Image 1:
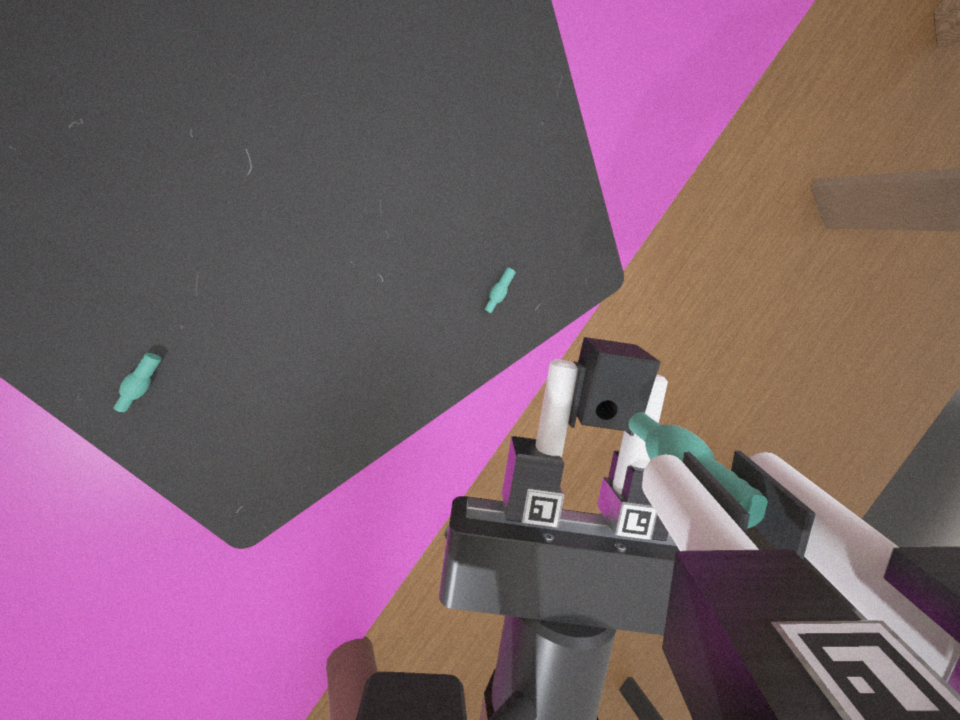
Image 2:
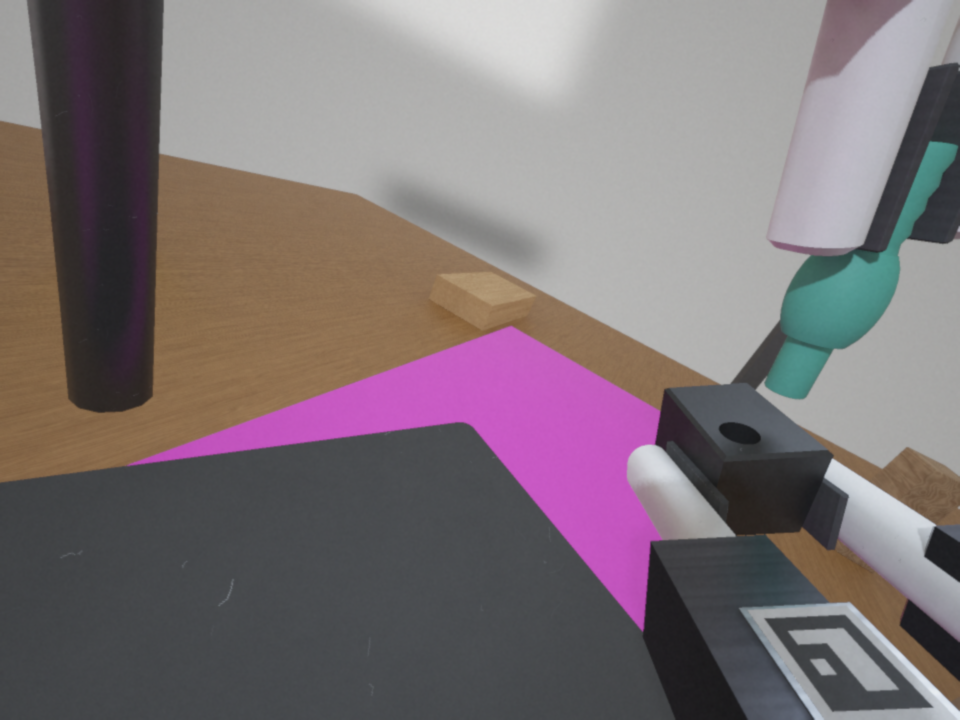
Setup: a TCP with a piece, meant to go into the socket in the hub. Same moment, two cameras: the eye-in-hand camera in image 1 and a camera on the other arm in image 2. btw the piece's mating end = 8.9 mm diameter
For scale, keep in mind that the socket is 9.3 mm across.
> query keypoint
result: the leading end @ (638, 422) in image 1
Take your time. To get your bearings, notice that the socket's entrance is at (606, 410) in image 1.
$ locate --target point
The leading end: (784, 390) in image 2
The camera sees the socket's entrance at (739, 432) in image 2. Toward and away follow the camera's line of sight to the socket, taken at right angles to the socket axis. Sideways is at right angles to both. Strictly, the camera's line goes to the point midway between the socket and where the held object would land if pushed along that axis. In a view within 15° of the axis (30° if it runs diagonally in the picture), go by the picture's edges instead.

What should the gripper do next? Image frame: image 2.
Tilt the piece's rear end 7.6 degrees left and 8.1 degrees towards the camera, pivoting on its leading end. Move the piece 6 mm left and 7 mm towards the camera. Then guide it straight in.
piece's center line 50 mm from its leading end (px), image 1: (740, 504)
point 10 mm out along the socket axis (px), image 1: (614, 420)
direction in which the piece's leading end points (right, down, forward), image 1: [-0.18, -0.30, 0.94]
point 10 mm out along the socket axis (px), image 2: (749, 400)
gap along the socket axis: 11 mm
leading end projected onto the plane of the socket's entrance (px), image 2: (771, 427)
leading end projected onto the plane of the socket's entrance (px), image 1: (628, 410)

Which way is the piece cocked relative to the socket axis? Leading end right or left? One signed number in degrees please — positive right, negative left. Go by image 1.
-8.4

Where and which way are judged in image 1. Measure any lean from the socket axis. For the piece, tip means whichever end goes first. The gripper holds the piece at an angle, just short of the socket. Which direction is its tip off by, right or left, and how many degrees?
Left, 8.4 degrees
